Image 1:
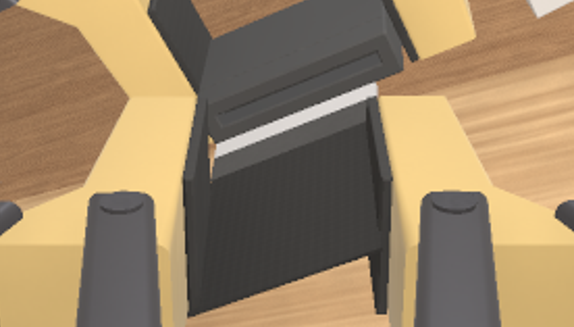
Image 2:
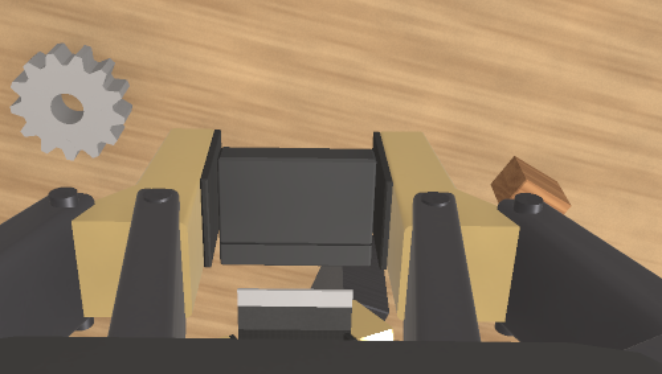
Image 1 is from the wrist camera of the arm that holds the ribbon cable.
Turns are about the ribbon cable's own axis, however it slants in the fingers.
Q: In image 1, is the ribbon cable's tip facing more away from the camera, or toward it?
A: Away
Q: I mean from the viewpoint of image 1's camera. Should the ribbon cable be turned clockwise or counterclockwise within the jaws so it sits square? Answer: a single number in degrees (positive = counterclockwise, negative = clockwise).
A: -25.2
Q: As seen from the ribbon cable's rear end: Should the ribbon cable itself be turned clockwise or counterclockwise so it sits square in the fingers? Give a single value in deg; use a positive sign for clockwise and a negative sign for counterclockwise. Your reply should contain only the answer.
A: 25.2
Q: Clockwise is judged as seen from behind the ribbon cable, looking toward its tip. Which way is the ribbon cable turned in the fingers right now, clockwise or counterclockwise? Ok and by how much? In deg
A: Counterclockwise, 25.2°
